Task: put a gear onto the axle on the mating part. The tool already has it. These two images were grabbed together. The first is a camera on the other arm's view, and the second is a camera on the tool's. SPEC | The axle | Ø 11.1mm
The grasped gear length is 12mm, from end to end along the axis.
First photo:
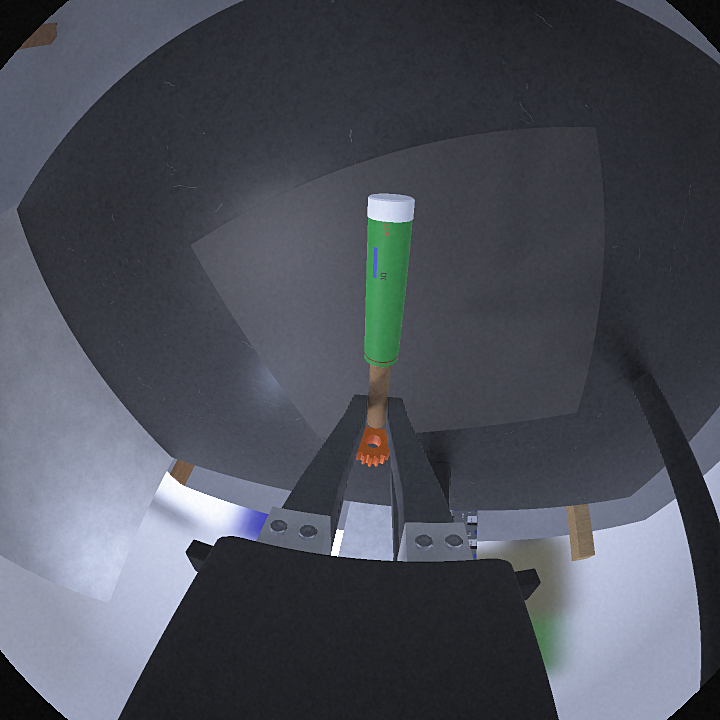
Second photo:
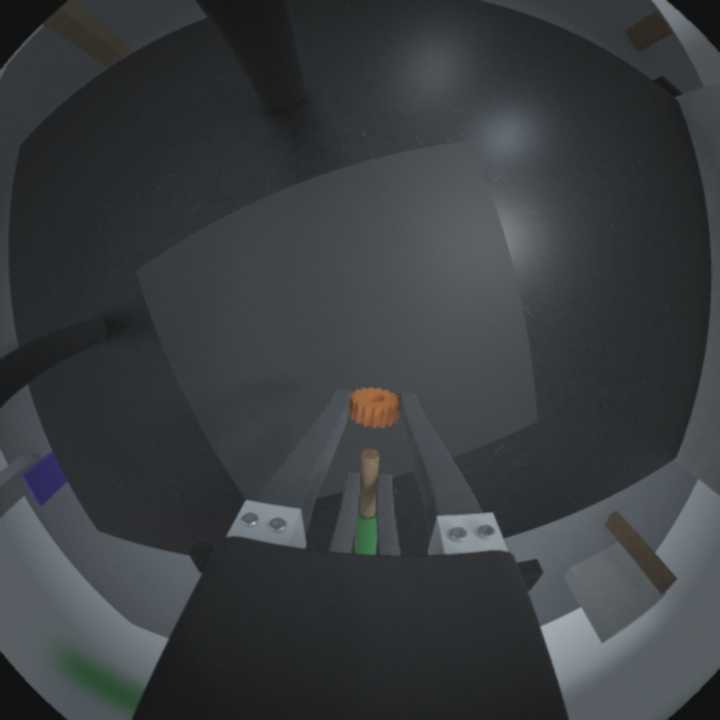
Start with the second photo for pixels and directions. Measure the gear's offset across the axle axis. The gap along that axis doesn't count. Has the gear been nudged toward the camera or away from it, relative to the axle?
Away from it

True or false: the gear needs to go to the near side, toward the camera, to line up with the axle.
True

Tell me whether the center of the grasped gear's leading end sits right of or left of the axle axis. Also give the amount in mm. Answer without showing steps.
right, 0.8 mm

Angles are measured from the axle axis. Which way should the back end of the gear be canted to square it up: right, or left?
It should be canted left.

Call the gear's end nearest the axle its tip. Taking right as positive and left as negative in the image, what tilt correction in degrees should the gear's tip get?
4°
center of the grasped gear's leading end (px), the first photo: (373, 441)
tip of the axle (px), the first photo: (376, 421)
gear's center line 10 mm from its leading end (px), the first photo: (371, 448)
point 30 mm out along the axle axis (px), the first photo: (374, 446)
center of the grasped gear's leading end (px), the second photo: (373, 415)
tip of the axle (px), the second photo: (370, 454)
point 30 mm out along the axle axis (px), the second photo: (372, 412)
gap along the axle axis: 26.7 mm
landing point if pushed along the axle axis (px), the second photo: (371, 451)
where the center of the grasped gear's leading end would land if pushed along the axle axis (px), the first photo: (375, 418)
